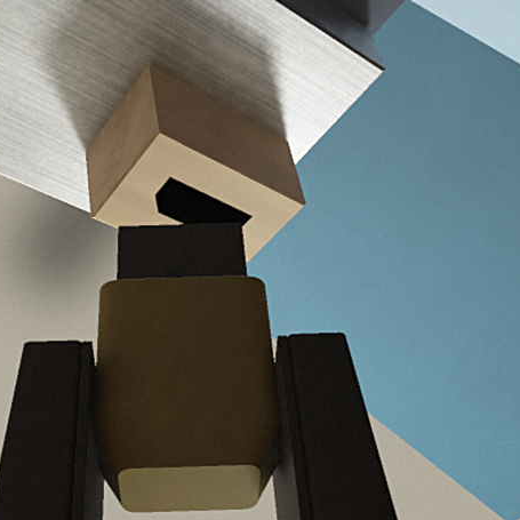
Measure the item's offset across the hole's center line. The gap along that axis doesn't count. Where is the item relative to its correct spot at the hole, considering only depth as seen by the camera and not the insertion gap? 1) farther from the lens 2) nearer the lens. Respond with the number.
2
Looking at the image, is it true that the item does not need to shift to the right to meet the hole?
No
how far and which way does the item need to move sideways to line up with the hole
3.9 mm right
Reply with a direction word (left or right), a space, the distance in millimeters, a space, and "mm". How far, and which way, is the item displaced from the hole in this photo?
left 3.9 mm
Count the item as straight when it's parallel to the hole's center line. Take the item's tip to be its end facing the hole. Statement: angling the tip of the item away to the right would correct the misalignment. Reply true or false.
false
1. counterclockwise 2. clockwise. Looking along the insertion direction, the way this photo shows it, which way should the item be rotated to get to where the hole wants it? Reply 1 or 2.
2
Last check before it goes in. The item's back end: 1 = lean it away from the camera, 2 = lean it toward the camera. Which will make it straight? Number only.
1
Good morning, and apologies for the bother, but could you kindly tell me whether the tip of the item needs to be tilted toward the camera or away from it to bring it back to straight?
Toward
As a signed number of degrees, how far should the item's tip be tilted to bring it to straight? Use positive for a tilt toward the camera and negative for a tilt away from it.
+4°
